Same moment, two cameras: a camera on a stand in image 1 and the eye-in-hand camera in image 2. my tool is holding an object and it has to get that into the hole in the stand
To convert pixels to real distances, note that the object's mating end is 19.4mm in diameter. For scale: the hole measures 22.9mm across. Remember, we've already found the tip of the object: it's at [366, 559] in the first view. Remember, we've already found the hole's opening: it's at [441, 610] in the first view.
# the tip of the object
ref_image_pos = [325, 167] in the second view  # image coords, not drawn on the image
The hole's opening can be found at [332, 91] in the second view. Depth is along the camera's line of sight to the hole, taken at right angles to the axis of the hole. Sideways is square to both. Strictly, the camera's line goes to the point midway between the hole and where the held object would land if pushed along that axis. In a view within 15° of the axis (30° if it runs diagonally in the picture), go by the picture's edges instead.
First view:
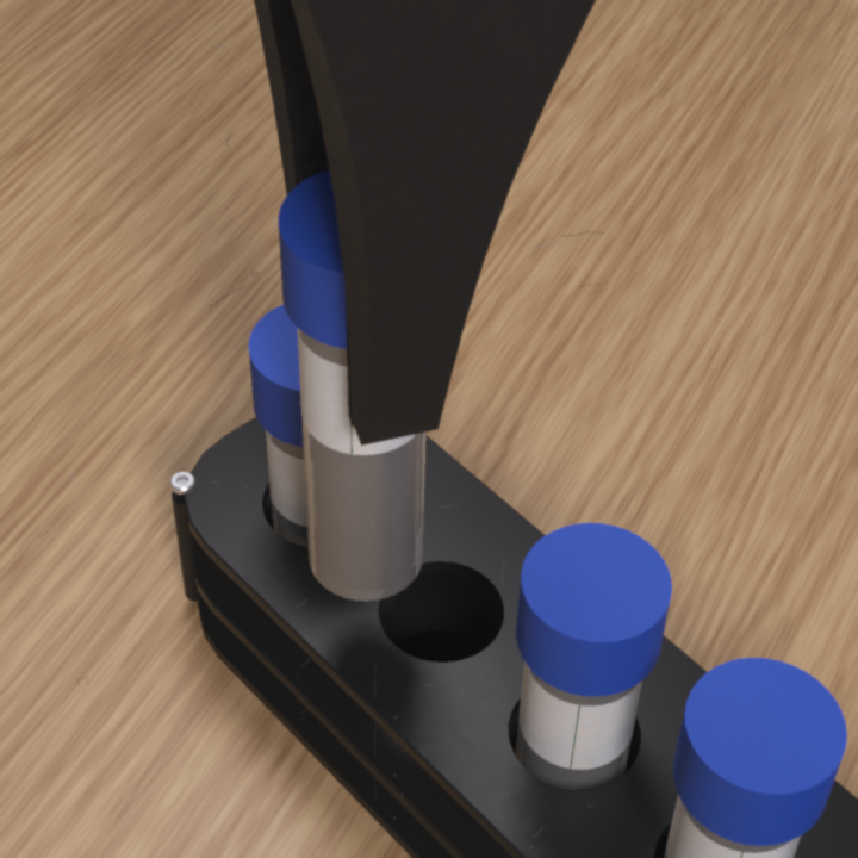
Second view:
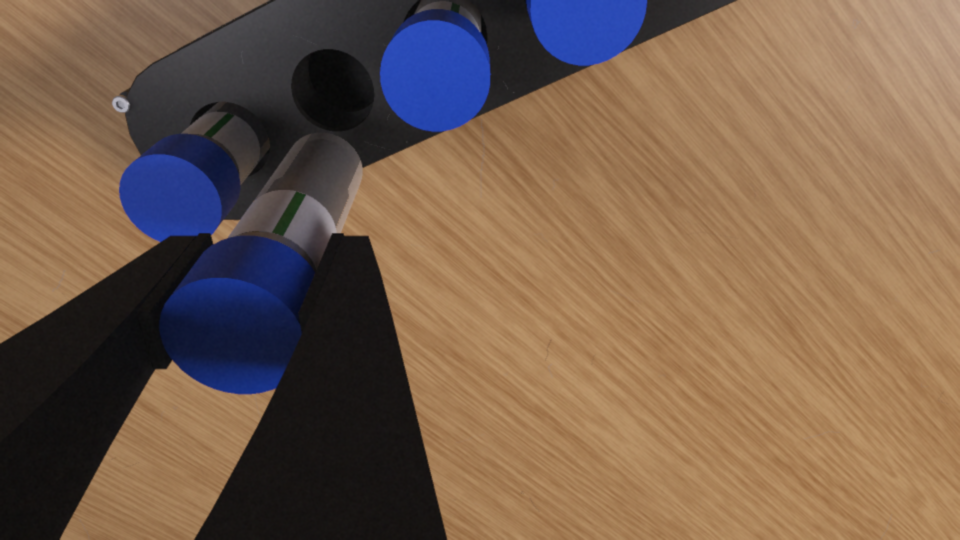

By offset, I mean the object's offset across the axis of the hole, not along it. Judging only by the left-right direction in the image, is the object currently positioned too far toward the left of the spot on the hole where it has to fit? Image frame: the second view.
No
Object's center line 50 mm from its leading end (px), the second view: [274, 261]
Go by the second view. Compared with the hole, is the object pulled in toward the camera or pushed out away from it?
Pushed out
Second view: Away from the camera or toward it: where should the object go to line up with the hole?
Toward it
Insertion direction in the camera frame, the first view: [-0.02, 0.68, 0.73]
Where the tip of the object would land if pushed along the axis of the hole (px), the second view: [340, 140]
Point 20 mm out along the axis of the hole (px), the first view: [444, 540]
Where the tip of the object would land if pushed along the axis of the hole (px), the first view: [367, 630]
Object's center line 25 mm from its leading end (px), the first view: [364, 461]
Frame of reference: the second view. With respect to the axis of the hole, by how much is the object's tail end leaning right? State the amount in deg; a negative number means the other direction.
0
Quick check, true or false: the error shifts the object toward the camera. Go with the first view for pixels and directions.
True
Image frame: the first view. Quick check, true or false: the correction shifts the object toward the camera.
False
